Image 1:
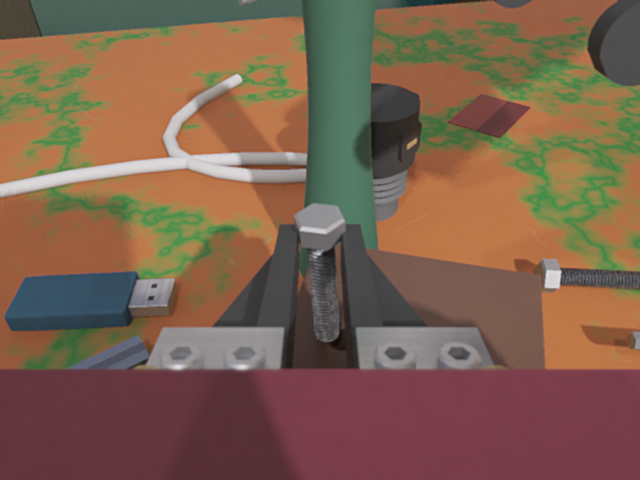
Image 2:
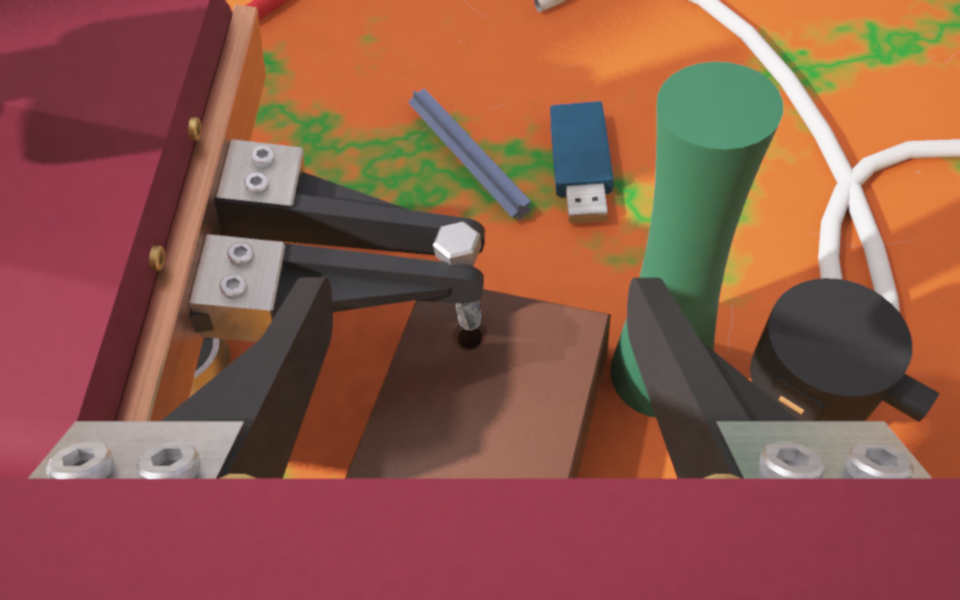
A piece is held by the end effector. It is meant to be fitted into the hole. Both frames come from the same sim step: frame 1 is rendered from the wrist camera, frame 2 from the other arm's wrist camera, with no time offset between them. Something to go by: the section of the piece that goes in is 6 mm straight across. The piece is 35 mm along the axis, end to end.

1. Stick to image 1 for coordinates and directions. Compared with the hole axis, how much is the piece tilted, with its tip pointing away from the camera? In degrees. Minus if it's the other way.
-1
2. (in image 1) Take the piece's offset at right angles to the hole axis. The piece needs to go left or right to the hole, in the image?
Right
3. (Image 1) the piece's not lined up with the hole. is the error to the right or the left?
to the left
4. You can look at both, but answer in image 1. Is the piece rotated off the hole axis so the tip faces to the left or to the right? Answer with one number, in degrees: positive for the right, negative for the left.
2
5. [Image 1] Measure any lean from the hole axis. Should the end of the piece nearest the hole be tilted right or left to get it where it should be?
left
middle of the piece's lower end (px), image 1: (327, 333)
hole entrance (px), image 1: (342, 336)
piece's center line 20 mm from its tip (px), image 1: (322, 271)
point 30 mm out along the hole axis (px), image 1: (343, 240)
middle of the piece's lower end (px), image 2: (470, 321)
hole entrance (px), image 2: (469, 335)
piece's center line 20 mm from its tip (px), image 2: (462, 276)
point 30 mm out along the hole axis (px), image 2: (454, 270)
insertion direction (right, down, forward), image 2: [0.10, 0.53, 0.84]
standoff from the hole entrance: 0.9 mm
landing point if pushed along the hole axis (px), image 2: (470, 322)
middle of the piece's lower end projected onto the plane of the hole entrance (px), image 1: (327, 335)
